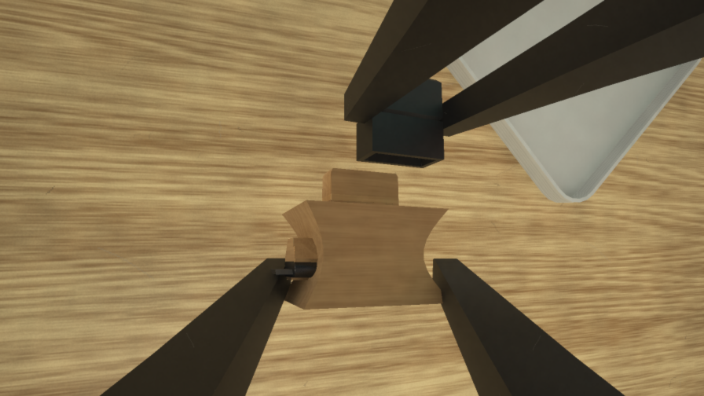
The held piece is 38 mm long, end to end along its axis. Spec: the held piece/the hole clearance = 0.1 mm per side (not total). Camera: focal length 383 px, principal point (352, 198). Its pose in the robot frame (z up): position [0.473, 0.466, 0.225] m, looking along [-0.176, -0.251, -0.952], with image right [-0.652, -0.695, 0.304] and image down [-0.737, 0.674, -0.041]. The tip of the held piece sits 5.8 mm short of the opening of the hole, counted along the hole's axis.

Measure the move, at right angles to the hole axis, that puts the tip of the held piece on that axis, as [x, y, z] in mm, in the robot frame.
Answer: [-10.1, -9.7, -1.2]

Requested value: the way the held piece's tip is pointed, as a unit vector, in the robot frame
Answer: [0.70, -0.71, -0.11]

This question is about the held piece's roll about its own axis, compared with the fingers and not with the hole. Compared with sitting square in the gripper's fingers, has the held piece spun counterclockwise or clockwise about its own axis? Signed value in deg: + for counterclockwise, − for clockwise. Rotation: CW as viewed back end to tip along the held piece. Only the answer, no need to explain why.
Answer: -23

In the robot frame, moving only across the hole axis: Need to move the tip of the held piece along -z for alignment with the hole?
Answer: Yes

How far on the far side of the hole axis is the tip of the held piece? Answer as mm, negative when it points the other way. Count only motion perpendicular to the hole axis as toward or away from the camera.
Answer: -6.4

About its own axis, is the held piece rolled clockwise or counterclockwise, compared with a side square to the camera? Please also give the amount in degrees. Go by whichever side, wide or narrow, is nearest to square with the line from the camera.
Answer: 22° clockwise
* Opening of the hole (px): (399, 160)
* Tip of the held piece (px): (360, 173)
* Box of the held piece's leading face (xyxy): [324, 167, 396, 179]
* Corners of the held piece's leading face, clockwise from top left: (324, 174), (332, 167), (396, 173), (384, 179)
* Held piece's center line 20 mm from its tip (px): (360, 239)
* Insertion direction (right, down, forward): [0.00, -0.99, 0.16]
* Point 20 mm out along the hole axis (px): (401, 221)
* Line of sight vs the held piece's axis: 77°
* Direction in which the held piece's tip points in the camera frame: [0.00, -0.99, 0.16]
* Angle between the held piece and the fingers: 69°
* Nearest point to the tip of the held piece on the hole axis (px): (400, 177)
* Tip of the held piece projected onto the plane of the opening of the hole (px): (360, 155)
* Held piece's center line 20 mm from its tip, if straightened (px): (360, 239)
